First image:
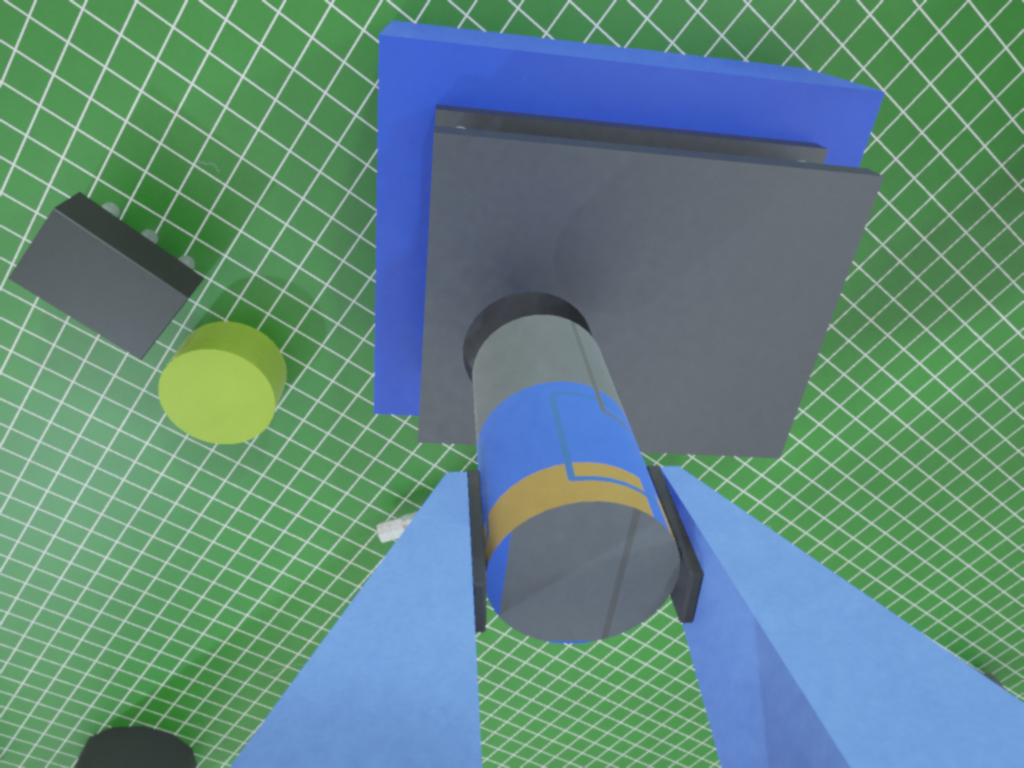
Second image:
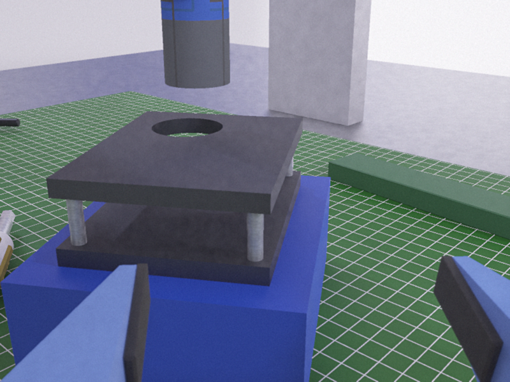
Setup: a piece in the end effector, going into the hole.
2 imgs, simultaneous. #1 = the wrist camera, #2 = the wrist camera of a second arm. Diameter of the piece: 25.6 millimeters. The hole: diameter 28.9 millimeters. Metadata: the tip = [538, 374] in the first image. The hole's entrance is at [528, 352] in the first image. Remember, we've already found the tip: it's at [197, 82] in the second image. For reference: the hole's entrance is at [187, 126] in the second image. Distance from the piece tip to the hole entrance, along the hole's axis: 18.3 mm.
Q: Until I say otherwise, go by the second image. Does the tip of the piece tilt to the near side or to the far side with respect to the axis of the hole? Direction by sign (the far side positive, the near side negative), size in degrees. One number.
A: 0.0
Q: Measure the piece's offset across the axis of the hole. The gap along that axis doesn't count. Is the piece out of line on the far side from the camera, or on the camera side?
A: On the camera side, 0.9 mm.
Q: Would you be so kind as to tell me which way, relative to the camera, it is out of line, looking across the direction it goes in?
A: Toward the camera
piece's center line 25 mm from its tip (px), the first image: [555, 450]
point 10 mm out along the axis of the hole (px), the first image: [533, 375]
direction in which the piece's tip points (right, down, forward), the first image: [-0.08, -0.51, 0.86]
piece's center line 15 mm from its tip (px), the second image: [196, 43]
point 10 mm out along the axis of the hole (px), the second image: [186, 102]
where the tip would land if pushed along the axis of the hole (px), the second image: [199, 127]
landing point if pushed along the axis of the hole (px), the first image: [529, 332]
